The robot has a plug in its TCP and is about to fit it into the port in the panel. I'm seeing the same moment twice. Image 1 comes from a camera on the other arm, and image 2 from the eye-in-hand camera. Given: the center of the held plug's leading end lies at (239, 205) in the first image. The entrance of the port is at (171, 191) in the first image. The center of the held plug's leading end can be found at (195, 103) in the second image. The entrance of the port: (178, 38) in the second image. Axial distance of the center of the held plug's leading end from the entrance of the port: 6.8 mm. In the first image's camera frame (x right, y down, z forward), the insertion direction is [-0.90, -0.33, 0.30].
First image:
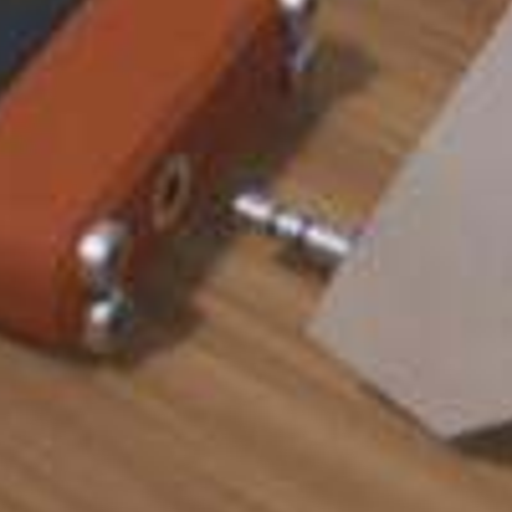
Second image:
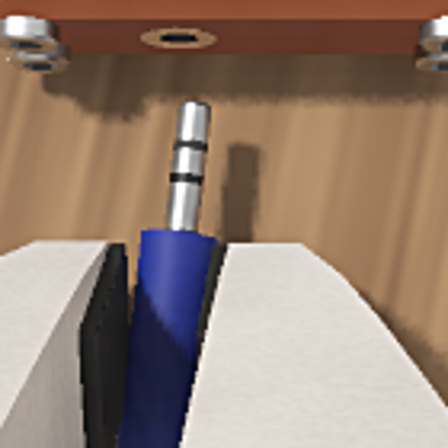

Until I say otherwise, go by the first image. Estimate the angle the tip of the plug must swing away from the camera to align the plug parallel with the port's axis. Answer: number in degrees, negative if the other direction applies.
-4
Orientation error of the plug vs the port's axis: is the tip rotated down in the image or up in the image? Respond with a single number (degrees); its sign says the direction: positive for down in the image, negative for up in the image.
-4
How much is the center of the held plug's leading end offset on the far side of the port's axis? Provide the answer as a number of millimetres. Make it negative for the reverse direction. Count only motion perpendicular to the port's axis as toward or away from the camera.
2
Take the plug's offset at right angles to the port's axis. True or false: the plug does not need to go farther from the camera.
True
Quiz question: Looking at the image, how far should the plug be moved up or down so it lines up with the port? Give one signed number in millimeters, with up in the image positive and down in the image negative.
-1 mm
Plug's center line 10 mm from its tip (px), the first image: (323, 241)
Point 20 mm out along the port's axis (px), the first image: (348, 252)
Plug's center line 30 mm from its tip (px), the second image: (162, 391)
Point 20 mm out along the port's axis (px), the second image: (174, 227)
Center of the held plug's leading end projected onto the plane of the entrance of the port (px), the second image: (197, 39)
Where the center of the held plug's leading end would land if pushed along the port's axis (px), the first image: (179, 184)
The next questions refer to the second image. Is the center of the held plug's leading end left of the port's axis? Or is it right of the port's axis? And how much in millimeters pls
Right, 2 mm
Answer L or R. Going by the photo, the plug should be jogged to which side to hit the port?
L
